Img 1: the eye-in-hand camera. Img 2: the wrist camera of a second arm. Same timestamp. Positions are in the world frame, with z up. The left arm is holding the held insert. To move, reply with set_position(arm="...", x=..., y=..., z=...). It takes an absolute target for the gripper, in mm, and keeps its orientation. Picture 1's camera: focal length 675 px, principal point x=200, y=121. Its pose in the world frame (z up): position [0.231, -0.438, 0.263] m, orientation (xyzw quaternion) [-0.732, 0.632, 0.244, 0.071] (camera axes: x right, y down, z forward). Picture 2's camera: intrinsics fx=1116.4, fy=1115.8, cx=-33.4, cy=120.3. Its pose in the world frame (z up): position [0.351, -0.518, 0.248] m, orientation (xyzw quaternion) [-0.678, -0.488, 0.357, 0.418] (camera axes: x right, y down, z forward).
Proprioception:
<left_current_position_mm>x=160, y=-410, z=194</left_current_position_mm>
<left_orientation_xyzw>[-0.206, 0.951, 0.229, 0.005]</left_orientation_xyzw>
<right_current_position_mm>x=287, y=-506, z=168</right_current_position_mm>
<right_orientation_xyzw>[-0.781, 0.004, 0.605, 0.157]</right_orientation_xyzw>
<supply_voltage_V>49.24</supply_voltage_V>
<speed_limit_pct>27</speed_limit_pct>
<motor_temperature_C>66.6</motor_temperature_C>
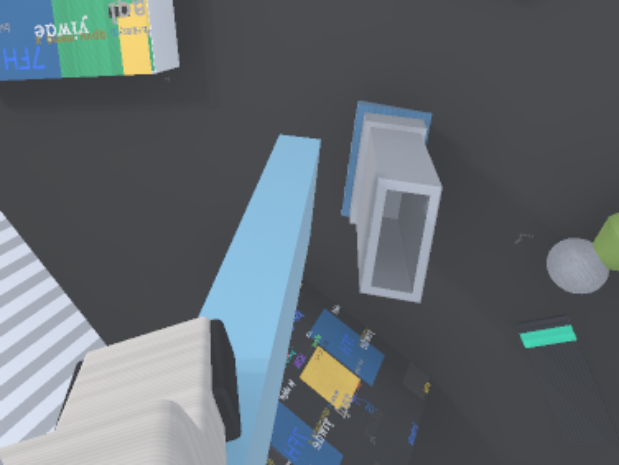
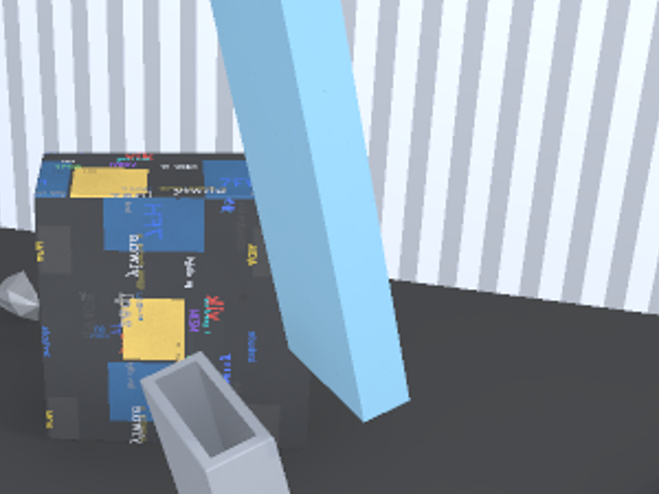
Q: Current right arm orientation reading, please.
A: [-0.781, 0.004, 0.605, 0.157]
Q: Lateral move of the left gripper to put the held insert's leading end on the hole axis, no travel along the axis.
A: set_position(arm="left", x=147, y=-441, z=186)
